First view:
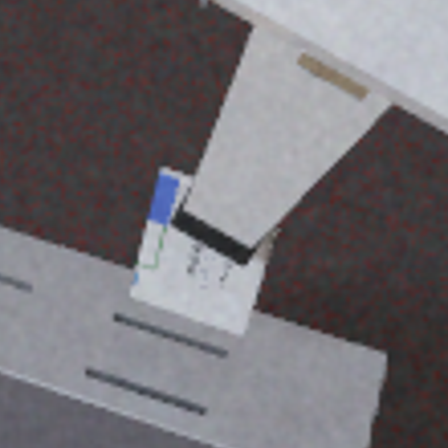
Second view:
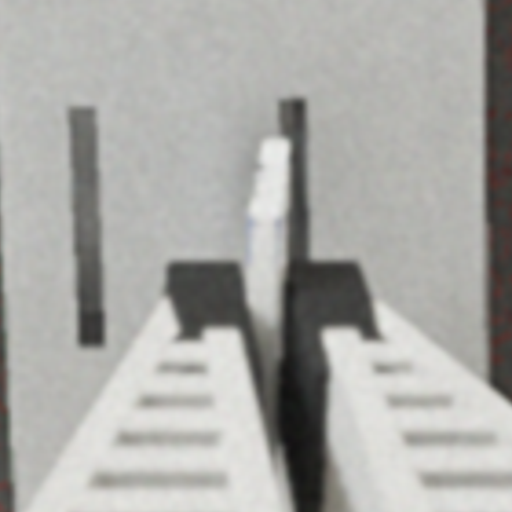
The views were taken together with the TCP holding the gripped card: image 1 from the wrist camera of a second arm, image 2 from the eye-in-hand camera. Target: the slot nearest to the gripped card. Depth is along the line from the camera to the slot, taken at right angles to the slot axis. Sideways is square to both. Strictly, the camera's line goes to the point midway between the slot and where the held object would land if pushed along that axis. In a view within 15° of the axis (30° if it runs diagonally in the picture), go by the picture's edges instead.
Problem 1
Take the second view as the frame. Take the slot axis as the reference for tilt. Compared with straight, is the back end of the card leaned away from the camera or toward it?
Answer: Toward the camera
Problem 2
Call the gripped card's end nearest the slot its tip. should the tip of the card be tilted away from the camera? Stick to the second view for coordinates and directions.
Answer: no
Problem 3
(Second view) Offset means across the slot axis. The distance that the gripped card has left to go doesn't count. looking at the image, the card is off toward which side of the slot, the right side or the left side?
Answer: the left side
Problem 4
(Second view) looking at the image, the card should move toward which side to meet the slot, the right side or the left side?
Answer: the right side
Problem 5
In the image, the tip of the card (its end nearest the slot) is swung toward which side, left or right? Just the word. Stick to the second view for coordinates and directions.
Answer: right
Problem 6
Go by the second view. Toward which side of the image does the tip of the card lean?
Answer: Right
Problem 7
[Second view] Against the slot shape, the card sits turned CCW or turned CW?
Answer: CW
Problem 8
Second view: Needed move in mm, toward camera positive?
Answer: 0.9 mm
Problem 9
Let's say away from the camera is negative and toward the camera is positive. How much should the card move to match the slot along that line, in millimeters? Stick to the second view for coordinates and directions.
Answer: +0.9 mm
